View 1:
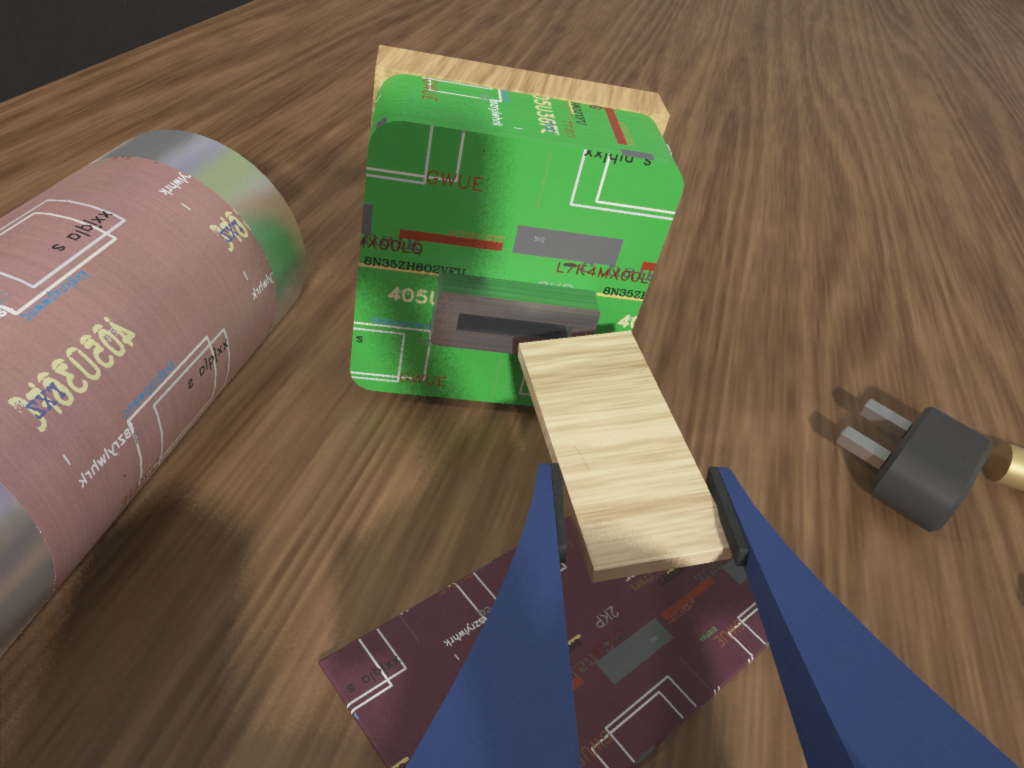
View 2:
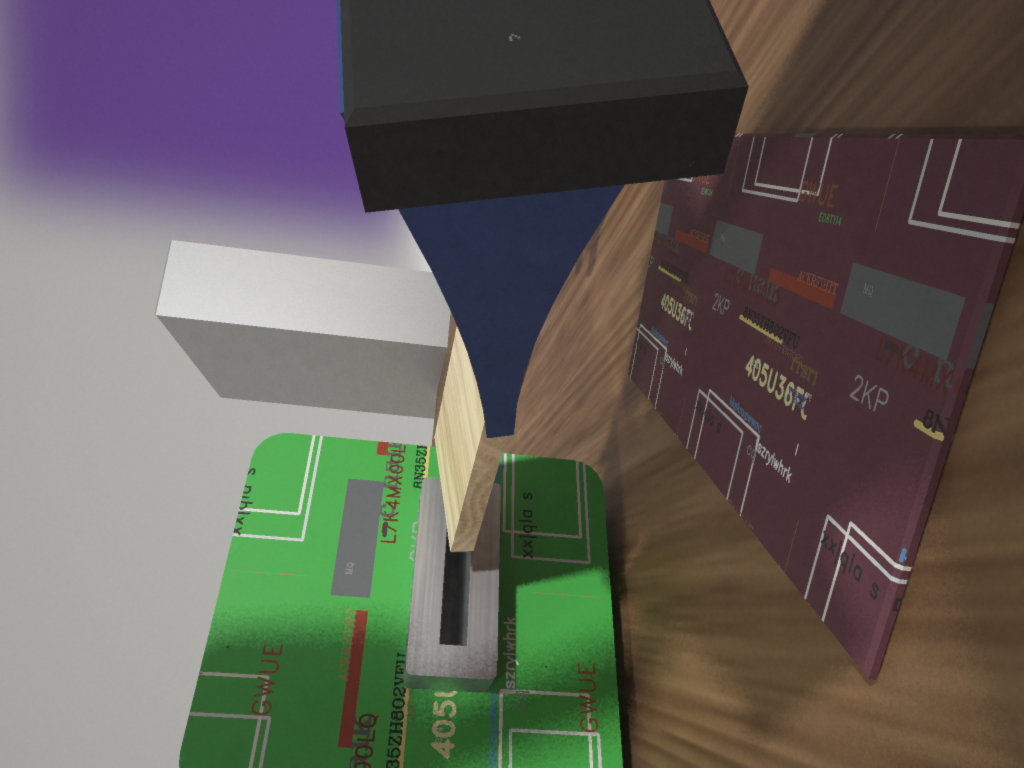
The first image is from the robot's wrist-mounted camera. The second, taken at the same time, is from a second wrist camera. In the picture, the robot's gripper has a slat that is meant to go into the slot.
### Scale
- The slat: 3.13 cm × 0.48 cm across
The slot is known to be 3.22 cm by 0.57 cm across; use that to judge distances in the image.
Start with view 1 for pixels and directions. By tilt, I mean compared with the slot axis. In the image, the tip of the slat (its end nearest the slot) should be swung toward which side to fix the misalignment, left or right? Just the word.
right
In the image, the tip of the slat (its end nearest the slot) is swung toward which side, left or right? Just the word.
left
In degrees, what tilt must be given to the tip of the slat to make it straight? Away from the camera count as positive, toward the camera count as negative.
+5°
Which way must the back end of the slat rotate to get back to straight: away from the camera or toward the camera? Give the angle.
Toward the camera, 5°
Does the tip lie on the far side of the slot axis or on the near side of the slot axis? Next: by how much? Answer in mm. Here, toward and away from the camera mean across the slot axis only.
far side, 2.8 mm
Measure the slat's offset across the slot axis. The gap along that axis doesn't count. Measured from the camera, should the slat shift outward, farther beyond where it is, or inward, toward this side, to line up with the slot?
Inward
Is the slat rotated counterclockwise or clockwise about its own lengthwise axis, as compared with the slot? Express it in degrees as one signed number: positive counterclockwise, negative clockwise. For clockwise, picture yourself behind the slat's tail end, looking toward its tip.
+9
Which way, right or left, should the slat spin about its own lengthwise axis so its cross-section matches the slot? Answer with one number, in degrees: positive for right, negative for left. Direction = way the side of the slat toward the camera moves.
+9
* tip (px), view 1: (574, 343)
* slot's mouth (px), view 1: (515, 328)
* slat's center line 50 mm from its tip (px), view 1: (633, 488)
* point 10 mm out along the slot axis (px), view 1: (517, 350)
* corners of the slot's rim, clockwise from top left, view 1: (459, 313), (573, 326), (568, 342), (456, 329)
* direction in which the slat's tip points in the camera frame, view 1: [-0.21, -0.69, 0.70]
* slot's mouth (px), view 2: (457, 570)
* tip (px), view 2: (452, 491)
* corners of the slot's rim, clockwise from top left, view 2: (448, 503), (473, 505), (466, 646), (439, 644)
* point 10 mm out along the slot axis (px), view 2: (462, 551)
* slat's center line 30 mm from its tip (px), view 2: (475, 398)
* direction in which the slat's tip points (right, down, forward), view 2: [-0.20, 0.71, 0.68]
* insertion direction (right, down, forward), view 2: [-0.17, 0.60, 0.79]
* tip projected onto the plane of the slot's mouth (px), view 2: (449, 506)
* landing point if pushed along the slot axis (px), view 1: (571, 326)
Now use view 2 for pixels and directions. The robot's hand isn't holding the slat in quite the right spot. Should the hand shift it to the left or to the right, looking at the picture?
It should shift it to the right.
